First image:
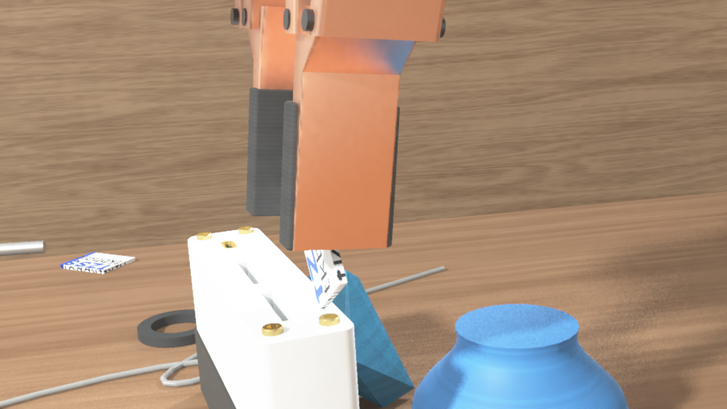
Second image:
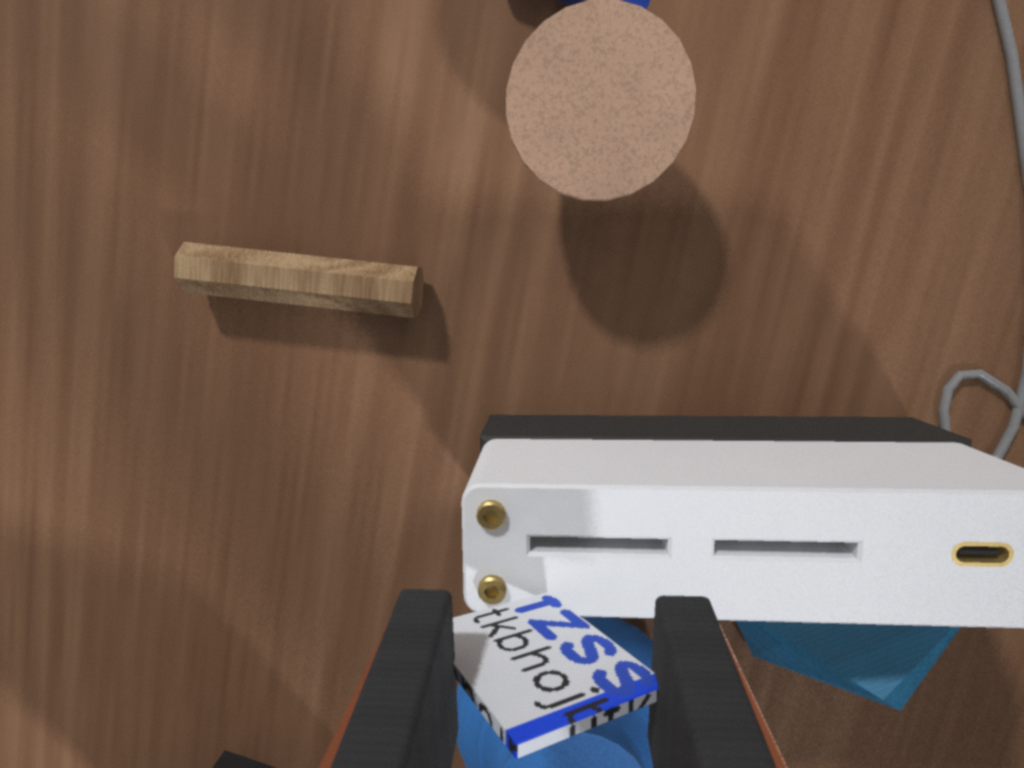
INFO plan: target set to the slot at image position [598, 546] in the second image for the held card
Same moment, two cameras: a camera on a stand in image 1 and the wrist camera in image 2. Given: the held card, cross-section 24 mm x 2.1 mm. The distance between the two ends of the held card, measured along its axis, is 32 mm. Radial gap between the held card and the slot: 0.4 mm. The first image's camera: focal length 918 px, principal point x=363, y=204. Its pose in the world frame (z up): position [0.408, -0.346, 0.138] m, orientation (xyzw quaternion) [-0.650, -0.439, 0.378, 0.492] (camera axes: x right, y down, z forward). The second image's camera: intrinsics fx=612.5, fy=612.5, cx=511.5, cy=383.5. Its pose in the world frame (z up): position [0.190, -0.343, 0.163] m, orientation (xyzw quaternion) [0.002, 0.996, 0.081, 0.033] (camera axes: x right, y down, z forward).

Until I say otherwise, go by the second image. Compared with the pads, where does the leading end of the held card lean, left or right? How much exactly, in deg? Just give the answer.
32° left

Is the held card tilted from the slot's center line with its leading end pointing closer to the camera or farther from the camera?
Farther

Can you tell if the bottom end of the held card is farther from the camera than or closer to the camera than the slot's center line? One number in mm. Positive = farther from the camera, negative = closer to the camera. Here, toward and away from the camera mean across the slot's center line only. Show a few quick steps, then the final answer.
The second image: leading end at x=489, y=613, slot at x=598, y=546
The first image: leading end at x=332, y=296, slot at x=277, y=304
Let g be the gap along the axis, d the offset away from the second image's camera, and s the offset to the right in the second image
s ≈ -19.1 mm
In the second image it looks 8.4 mm out along the axis: 0.41 g + 0.89 d + 0.18 s = 8.4
In the first image it looks 0.6 mm out along the axis: 0.94 g + 0.06 d + 0.32 s = 0.6
Solving: g = 6.5 mm, d = 10.3 mm
Final answer: 10.3

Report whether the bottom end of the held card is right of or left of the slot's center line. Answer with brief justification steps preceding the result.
Leading end at x=489, y=613, slot at x=598, y=546
Gap along the axis ≈ 6.4 mm
Pushed straight in, it lands at x=492, y=594
Its miss has a component of 104.3 px left
Scale that way ≈ 5.47 px/mm
Offset = 104.3 / 5.47 = 19.1 mm
Final answer: Left

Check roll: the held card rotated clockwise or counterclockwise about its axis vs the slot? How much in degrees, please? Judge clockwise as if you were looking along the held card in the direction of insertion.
0°

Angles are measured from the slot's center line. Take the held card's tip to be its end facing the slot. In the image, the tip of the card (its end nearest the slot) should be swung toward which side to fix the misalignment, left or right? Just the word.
right

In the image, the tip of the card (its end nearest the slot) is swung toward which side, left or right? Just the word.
left
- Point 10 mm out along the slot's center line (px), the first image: x=274, y=268
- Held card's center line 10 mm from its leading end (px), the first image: x=322, y=258
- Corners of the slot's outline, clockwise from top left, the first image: x=261, y=292, x=271, y=290, x=294, y=318, x=283, y=320
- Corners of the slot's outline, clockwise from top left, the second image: x=529, y=537, x=668, y=540, x=667, y=555, x=529, y=553
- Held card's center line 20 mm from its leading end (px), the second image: x=549, y=671
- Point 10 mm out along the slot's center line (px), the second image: x=602, y=572
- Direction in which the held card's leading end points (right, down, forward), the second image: [-0.47, -0.10, 0.88]
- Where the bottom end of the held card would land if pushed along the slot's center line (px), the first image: x=334, y=321

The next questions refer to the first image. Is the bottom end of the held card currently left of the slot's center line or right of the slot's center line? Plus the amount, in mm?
14.3 mm right

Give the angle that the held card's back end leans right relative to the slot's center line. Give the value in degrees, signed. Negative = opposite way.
-10
